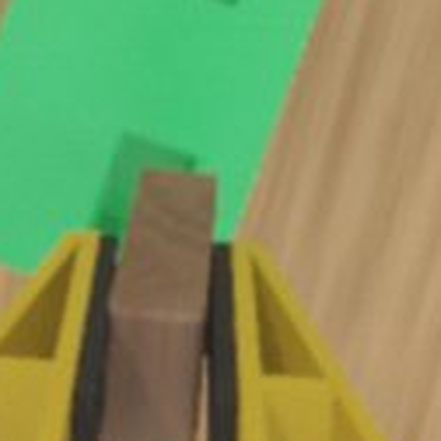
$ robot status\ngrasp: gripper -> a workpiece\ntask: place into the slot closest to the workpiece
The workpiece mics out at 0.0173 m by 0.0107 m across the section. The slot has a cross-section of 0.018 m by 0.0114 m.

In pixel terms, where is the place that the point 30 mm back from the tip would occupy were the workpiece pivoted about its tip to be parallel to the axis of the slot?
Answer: [165, 374]
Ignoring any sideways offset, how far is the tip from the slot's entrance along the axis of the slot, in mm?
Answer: 18 mm
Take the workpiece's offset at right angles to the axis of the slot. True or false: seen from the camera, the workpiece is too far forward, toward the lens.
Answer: True
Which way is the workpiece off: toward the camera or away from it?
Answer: Toward the camera, 7 mm.
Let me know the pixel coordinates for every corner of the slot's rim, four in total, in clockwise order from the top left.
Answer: [127, 139], [197, 165], [158, 272], [88, 246]
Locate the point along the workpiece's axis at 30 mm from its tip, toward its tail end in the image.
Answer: [154, 370]
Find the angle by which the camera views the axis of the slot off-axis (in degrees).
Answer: 29°
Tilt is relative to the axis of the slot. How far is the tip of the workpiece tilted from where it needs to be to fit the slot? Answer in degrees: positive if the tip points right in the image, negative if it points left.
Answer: +3°
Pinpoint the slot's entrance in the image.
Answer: [143, 206]
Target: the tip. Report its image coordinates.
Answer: [177, 229]
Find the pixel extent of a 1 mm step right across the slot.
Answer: 6.5
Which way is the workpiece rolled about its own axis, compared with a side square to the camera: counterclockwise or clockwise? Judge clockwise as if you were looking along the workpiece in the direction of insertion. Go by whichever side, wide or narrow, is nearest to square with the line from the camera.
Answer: Counterclockwise
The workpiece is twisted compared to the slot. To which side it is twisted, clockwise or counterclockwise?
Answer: Counterclockwise
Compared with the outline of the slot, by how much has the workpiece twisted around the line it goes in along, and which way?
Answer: Anticlockwise, 16°.
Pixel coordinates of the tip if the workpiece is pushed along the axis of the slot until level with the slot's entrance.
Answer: [182, 164]
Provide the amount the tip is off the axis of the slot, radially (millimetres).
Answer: 9 mm
